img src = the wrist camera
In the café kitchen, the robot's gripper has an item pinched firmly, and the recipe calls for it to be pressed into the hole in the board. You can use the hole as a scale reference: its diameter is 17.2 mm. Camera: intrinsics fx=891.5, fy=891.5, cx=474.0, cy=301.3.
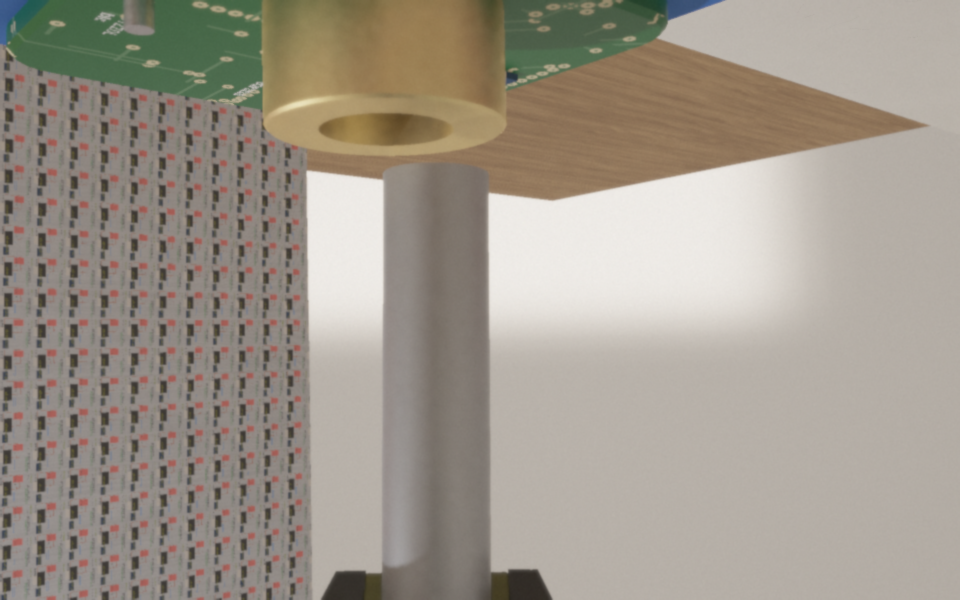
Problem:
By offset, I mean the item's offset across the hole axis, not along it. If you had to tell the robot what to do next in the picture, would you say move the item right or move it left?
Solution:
I'd say move it left.
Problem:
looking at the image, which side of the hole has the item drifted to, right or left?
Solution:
right
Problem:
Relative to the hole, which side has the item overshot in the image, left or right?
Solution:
Right
